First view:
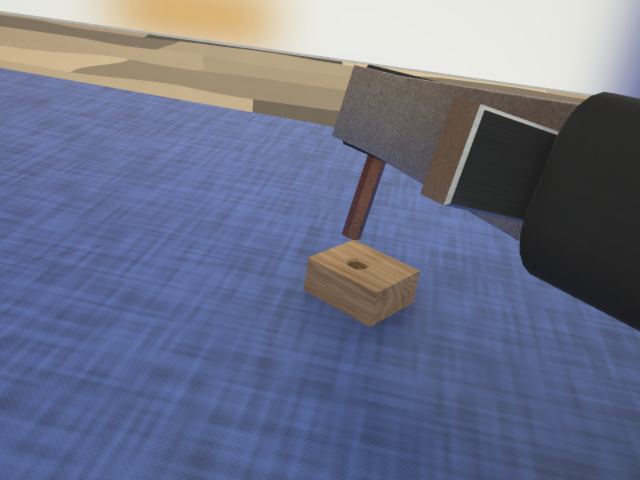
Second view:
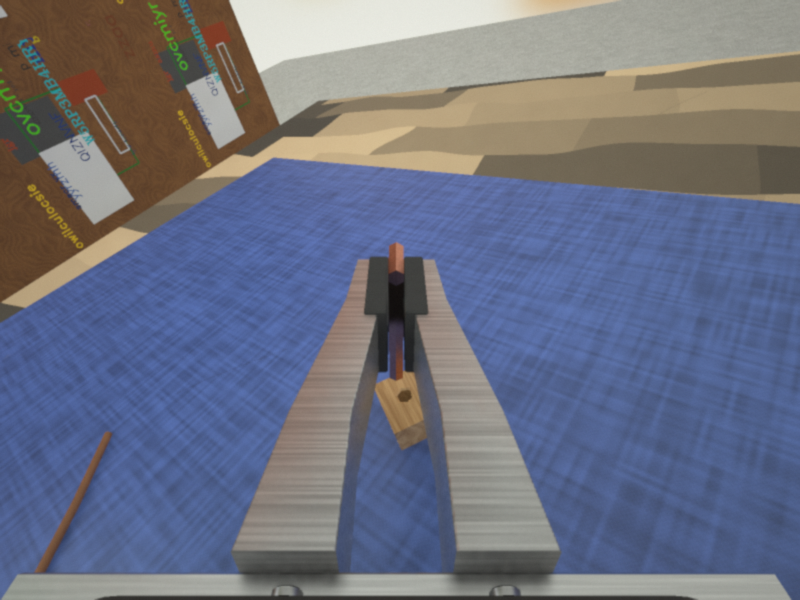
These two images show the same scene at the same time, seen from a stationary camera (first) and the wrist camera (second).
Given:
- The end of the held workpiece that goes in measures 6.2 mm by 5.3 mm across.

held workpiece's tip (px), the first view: (350, 237)
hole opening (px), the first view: (357, 263)
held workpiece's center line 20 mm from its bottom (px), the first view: (370, 176)
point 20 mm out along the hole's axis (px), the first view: (368, 205)
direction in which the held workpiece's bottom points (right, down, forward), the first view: [-0.30, 0.93, 0.23]
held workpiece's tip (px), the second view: (396, 376)
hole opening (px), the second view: (404, 394)
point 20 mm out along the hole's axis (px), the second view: (392, 362)
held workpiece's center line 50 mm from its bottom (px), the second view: (396, 270)
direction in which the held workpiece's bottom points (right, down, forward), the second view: [0.00, 0.83, 0.56]
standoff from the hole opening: 7.5 mm
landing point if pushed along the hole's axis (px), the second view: (400, 387)
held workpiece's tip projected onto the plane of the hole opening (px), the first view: (347, 258)
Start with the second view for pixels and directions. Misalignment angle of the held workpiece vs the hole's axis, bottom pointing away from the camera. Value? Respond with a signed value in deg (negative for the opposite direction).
-1
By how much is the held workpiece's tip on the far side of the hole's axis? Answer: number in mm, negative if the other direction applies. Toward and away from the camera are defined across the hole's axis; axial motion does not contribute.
4.3
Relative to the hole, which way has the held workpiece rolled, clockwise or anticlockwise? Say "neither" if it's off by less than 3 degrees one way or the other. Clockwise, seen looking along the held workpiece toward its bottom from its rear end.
clockwise
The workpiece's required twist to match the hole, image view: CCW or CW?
CCW
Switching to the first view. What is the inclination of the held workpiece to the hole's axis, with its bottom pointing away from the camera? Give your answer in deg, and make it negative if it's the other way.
-12
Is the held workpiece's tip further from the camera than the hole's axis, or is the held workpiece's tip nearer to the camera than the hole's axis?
further
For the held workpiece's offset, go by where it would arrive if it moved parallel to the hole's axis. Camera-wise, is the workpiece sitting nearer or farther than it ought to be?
farther
